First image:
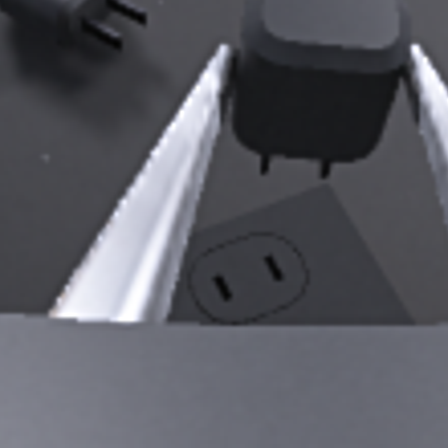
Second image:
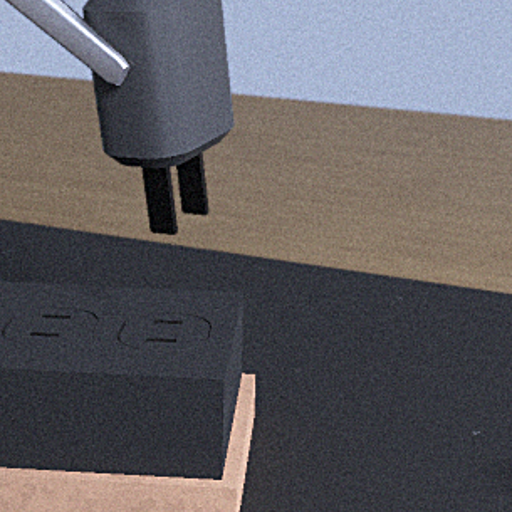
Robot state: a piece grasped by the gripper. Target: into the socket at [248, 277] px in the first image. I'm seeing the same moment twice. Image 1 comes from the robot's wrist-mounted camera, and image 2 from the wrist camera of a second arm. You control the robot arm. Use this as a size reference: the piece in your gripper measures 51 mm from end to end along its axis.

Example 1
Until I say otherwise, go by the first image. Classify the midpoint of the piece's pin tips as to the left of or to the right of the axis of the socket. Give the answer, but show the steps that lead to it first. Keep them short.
Leading end at [293, 165], socket at [248, 277]
Gap along the axis ≈ 30.3 mm
Pushed straight in, it lands at [293, 239]
Its miss has a component of 46.1 px to the right
Scale that way ≈ 4.35 px/mm
Offset = 46.1 / 4.35 = 10.6 mm
=> Right
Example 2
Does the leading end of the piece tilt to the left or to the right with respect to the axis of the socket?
Left
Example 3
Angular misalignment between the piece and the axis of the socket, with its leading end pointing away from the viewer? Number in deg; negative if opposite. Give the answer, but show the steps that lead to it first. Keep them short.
If it were straight, the piece would be seen about 36° from end-on
It's seen about 32° from end-on
Its upper end leans 36 - 32 = 4° toward the viewer, so its leading end points away from the viewer
=> 4
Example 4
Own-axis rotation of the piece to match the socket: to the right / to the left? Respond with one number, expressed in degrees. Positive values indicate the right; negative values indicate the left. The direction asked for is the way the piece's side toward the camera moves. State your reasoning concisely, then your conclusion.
Across its leading end, its midline runs from [260, 162] to [327, 168]
Matched to the socket, that would run from [263, 175] to [323, 155]
So it's rolled about 26° to the left
=> 26
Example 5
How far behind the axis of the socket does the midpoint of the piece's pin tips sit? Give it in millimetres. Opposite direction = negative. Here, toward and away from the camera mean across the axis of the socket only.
10.2
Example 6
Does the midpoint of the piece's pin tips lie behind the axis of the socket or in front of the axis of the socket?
Behind
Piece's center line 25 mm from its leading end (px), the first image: [310, 97]
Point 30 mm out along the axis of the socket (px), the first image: [243, 207]
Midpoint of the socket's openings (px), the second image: [164, 330]
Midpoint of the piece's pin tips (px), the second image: [180, 223]
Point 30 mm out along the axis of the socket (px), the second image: [164, 208]
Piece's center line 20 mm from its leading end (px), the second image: [169, 134]
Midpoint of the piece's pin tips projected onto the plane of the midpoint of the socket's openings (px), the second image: [179, 352]
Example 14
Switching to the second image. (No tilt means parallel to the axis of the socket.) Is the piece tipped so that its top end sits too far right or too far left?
left
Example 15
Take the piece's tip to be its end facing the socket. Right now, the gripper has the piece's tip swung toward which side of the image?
Right
